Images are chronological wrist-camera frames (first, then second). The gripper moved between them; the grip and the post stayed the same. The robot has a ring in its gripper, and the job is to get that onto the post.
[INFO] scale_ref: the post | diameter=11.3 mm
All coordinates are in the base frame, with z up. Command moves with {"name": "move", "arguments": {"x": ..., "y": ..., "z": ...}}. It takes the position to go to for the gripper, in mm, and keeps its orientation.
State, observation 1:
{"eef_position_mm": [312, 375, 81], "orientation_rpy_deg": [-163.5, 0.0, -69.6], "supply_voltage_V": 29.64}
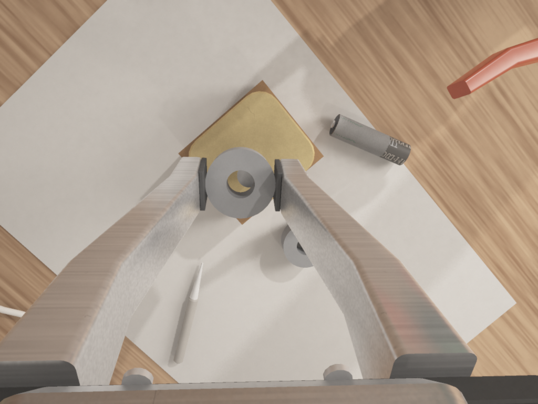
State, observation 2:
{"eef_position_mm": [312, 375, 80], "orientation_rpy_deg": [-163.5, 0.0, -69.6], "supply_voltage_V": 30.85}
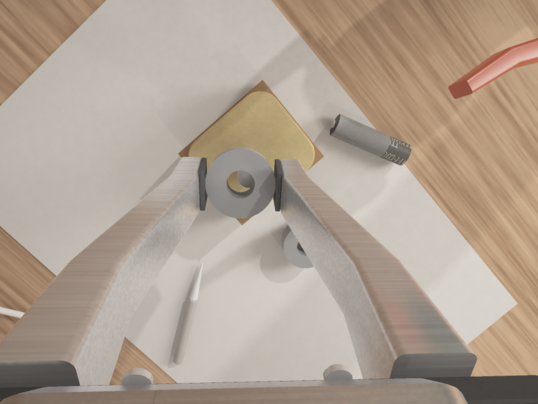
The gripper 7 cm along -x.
{"name": "move", "arguments": {"x": 242, "y": 375, "z": 80}}
